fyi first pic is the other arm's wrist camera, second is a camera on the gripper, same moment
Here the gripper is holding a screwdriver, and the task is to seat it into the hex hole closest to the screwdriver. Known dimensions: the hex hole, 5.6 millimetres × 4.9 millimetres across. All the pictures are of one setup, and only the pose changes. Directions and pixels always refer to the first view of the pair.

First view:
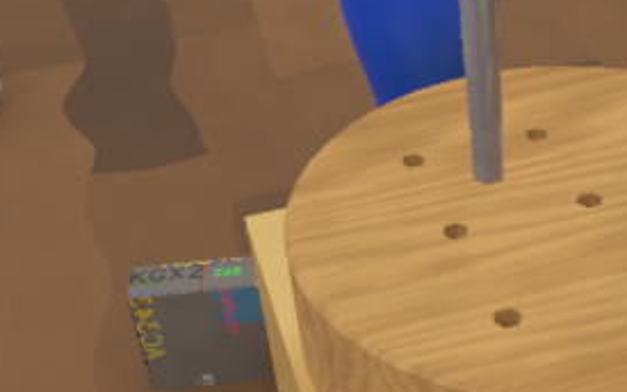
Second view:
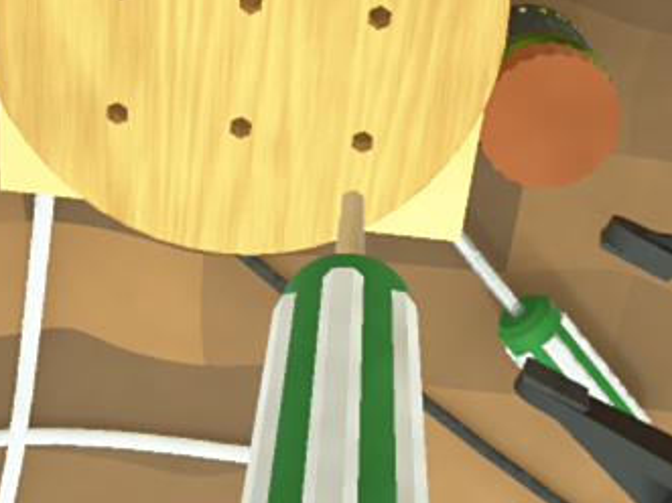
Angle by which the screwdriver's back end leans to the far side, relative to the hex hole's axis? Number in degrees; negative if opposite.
0

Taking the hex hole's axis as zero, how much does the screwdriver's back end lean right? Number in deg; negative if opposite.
-2

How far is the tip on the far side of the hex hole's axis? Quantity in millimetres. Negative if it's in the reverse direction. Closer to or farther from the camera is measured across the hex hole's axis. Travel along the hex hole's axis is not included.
1.0

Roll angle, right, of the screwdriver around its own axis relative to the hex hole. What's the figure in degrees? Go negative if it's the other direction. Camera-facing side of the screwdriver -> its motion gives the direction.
2
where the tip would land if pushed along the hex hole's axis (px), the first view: (491, 314)
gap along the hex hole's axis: 28.6 mm

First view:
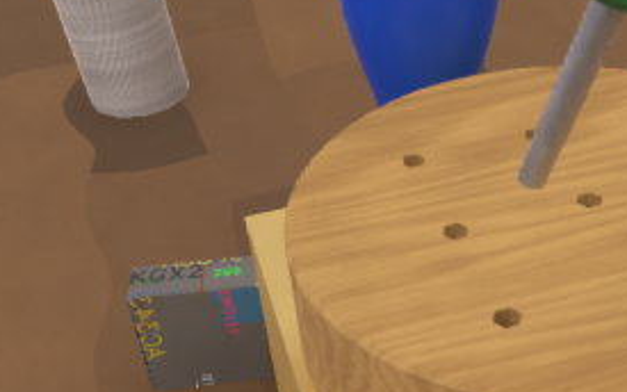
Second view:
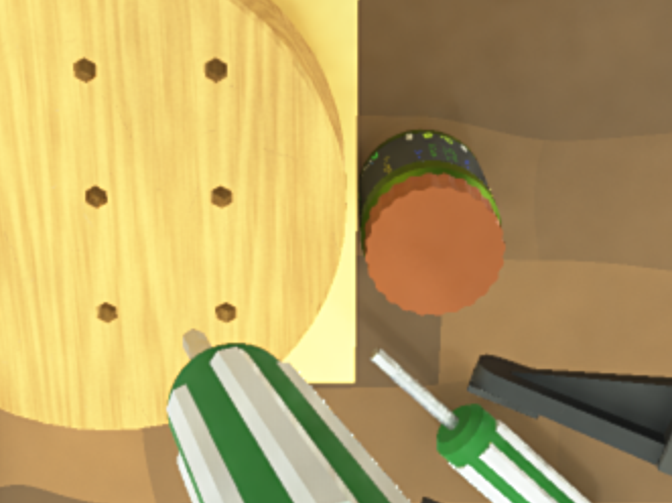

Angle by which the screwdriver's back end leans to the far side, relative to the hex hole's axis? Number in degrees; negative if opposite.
-11

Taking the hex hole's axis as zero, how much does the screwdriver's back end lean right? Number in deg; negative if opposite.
17

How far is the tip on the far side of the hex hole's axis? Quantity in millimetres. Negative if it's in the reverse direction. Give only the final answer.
6.3

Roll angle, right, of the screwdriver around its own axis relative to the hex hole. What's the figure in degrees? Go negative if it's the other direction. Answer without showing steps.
0
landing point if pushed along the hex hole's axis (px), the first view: (528, 295)
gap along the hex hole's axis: 24.6 mm
